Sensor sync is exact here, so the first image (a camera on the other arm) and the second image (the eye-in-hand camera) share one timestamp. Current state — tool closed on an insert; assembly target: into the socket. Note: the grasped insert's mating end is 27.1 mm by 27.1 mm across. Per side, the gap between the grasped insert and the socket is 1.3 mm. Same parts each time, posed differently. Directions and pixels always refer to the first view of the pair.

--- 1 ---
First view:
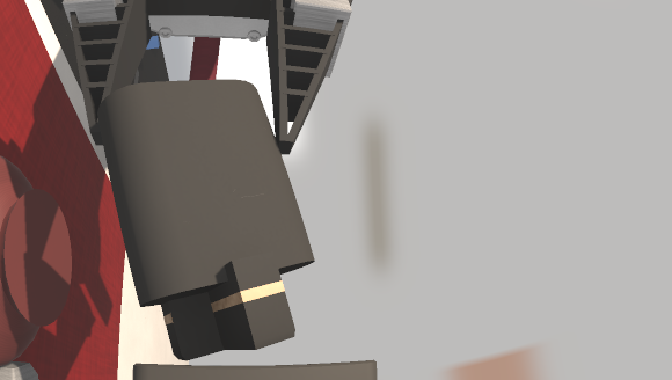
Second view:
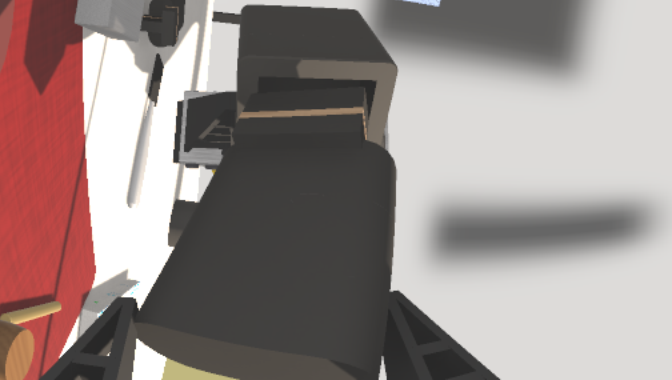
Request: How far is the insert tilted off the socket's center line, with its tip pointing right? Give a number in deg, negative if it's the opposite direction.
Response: 15
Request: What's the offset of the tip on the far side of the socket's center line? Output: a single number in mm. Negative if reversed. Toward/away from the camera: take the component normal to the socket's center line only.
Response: 2.0
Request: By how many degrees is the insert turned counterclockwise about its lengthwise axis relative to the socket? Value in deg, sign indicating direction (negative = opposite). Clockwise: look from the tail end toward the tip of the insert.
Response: 16
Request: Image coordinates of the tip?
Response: (248, 344)

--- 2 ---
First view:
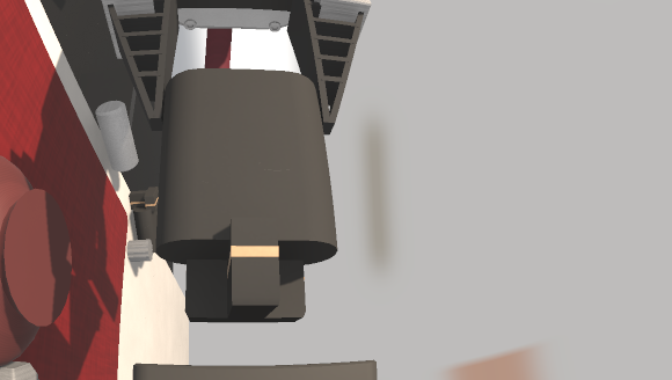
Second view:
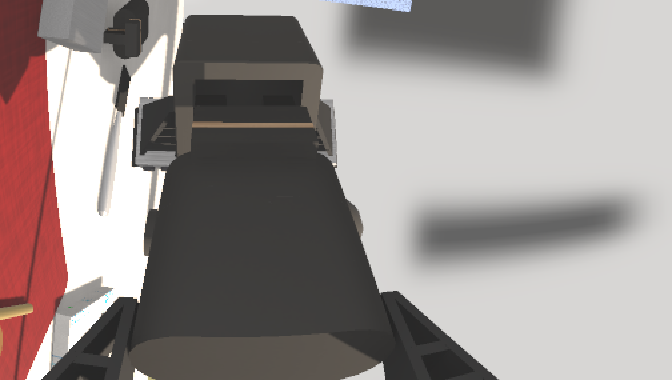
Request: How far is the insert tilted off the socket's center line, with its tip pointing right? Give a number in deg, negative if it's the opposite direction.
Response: 0
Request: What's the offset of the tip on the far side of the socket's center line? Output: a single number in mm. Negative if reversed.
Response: 0.0
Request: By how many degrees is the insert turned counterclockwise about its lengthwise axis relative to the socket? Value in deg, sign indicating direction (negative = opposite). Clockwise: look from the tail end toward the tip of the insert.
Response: 0
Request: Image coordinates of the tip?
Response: (248, 315)
